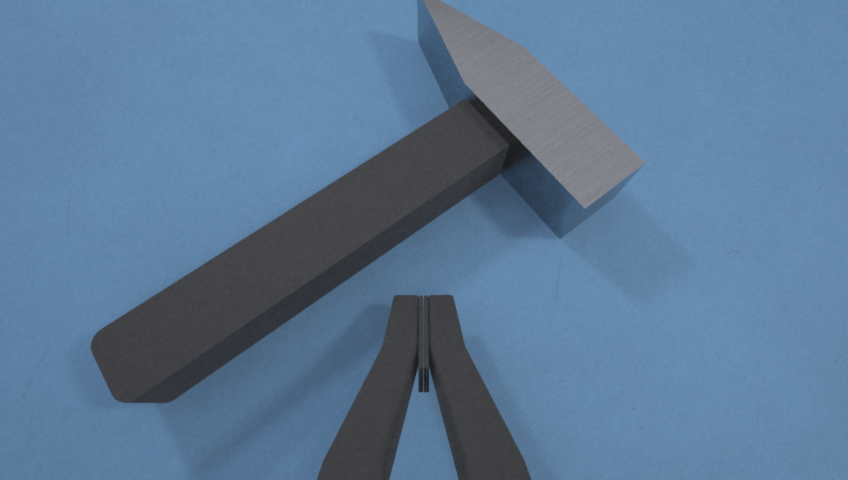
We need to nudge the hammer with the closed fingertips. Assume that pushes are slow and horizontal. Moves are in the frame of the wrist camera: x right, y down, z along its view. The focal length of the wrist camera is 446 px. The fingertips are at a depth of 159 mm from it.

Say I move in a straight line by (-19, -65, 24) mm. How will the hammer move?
It slides, and turns clockwise by about 35° (seen from above).
